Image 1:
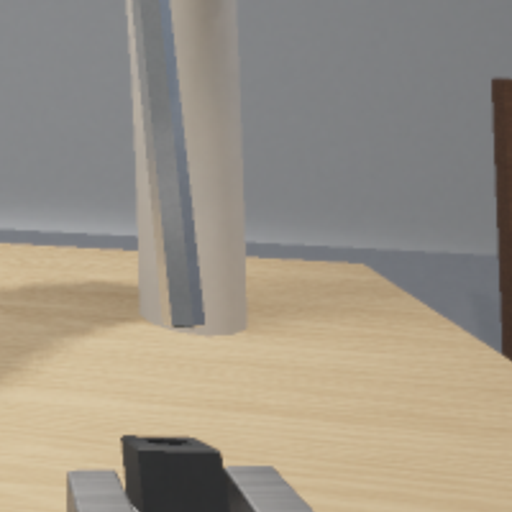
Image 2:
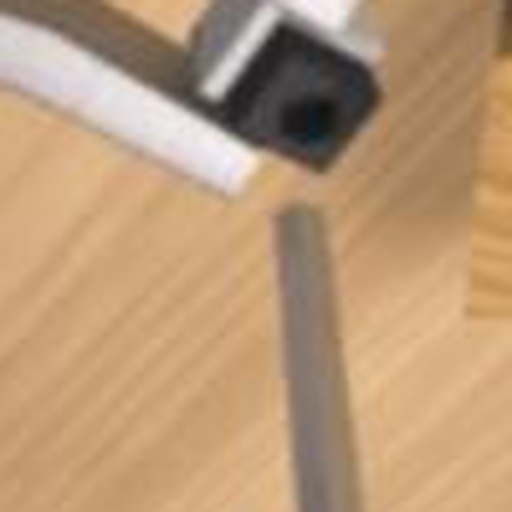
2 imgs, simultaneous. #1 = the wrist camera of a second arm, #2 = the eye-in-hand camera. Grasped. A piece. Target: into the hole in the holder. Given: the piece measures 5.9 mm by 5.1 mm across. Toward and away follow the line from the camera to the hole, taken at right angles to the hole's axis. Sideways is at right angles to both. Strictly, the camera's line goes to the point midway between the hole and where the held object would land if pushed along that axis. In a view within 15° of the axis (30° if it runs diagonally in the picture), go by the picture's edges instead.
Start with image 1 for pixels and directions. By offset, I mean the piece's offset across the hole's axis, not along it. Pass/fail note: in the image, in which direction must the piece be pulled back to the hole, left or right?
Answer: Left
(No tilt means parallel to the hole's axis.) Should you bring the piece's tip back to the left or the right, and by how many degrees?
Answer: The right, 1.7°
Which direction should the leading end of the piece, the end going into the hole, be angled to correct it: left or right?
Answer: right
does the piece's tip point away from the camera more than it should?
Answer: yes
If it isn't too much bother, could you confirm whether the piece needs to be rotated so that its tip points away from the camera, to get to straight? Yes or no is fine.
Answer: No
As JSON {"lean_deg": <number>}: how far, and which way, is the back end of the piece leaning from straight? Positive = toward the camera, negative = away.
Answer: {"lean_deg": 8.4}
